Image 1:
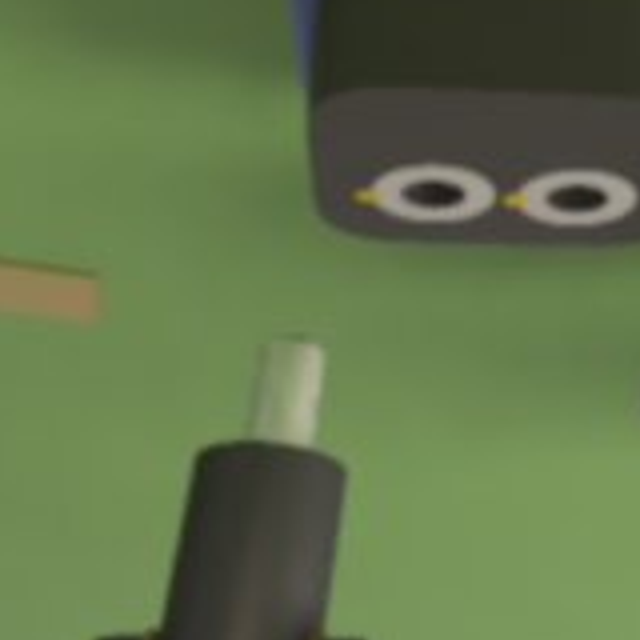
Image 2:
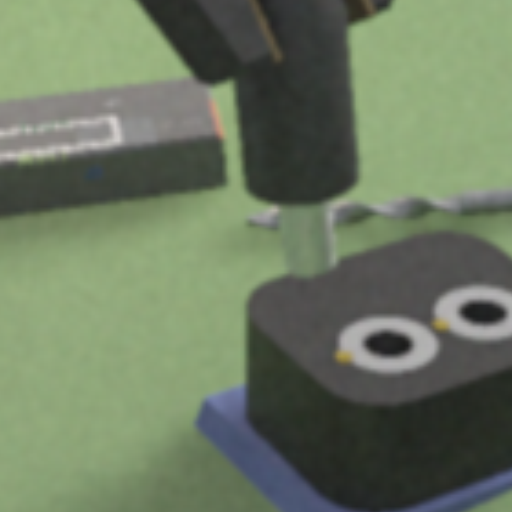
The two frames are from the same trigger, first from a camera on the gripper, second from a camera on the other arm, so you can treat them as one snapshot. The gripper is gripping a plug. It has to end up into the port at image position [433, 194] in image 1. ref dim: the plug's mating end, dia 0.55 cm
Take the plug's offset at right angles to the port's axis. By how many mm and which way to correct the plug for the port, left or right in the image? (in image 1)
11 mm right

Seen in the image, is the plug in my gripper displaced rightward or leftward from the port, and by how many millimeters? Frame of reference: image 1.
Leftward, 11 mm
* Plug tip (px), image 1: [293, 344]
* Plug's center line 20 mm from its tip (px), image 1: [252, 576]
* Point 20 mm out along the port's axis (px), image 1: [427, 406]
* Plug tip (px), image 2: [310, 269]
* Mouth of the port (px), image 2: [388, 344]
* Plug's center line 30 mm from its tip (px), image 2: [286, 11]
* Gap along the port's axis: 14 mm
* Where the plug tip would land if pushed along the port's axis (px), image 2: [307, 379]
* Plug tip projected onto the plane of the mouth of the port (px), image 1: [303, 197]

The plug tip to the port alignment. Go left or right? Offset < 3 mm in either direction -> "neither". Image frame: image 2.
Right

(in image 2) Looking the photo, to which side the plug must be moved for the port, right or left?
Right
